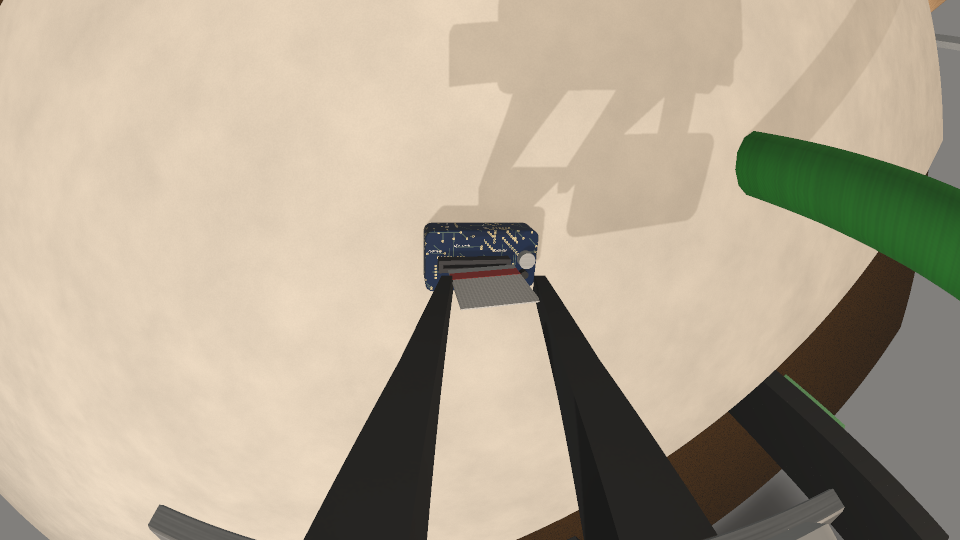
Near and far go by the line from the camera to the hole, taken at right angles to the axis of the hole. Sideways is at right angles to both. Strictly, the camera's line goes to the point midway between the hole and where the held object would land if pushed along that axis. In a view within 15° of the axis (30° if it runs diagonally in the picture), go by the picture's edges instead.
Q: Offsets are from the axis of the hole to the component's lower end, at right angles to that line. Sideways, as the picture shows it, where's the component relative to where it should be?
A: Too far right

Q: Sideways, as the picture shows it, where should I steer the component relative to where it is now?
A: Further left

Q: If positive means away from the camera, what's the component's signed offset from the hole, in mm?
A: -3.2 mm

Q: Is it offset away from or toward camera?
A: Toward

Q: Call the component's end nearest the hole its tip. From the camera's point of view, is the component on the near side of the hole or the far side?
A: The near side.

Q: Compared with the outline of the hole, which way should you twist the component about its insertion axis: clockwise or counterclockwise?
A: Twist it clockwise.
